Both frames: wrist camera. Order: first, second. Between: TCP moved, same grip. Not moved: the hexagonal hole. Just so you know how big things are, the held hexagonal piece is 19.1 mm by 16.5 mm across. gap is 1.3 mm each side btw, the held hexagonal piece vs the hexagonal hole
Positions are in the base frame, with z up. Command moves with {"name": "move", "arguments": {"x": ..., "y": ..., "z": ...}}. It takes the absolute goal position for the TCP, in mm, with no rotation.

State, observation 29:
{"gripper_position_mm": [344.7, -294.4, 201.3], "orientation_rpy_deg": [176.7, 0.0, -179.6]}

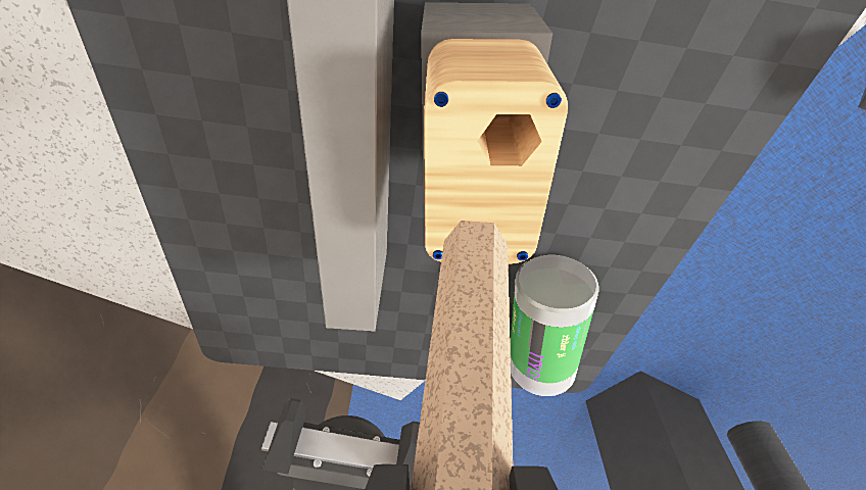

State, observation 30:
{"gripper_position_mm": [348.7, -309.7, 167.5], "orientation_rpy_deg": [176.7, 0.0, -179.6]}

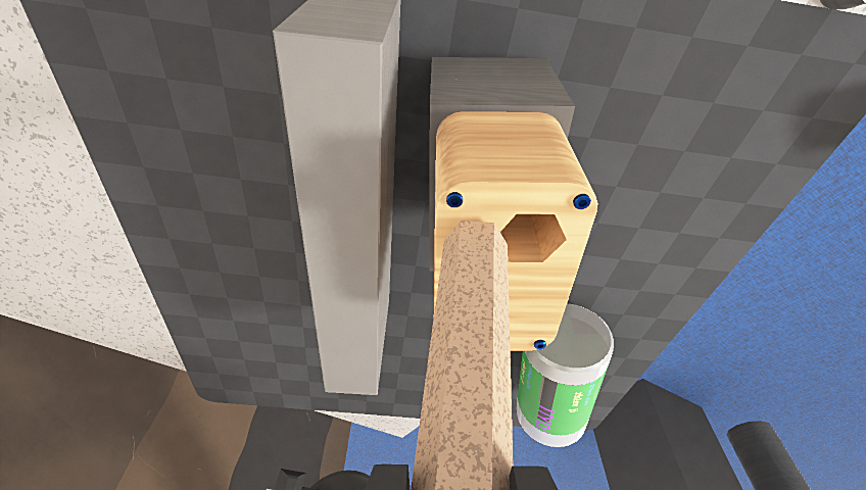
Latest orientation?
[176.7, 0.0, -179.6]

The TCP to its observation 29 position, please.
{"name": "move", "arguments": {"x": 344.7, "y": -294.4, "z": 201.3}}

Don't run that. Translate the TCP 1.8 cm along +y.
{"name": "move", "arguments": {"x": 348.7, "y": -291.7, "z": 167.5}}
